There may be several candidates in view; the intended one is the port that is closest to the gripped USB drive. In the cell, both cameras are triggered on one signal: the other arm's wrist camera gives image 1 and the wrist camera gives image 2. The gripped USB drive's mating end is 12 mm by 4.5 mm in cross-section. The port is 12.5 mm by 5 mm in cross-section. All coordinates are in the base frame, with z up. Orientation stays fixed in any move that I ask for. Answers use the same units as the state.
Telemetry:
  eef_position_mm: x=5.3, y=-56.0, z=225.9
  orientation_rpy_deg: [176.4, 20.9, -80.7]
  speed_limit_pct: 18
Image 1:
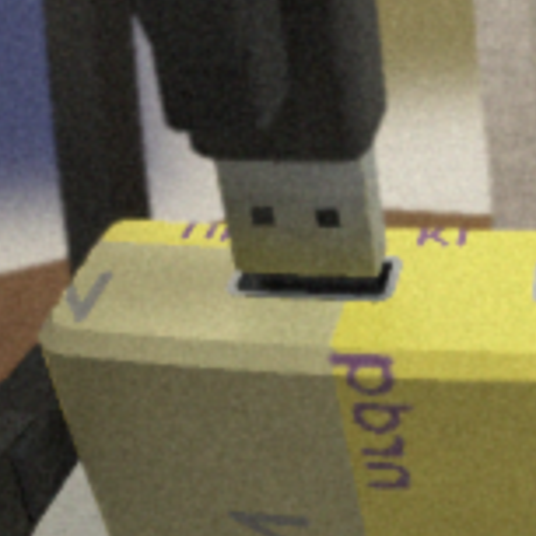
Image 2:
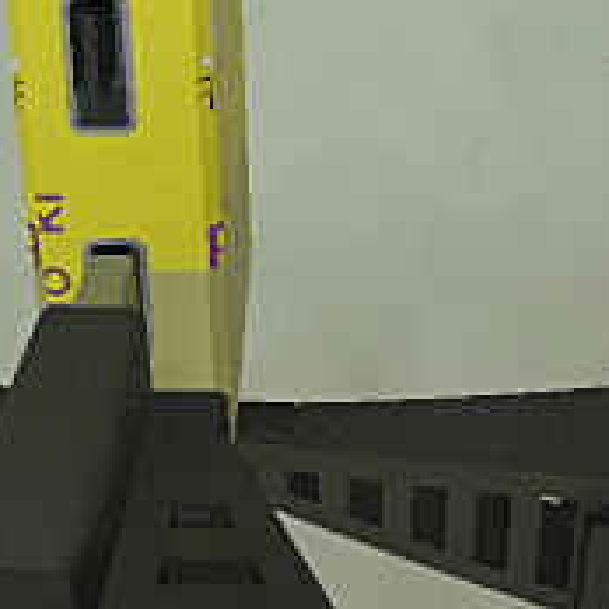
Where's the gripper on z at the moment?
225.9
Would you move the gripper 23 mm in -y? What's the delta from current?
x=0.0, y=-23.0, z=0.0
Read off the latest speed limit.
18%
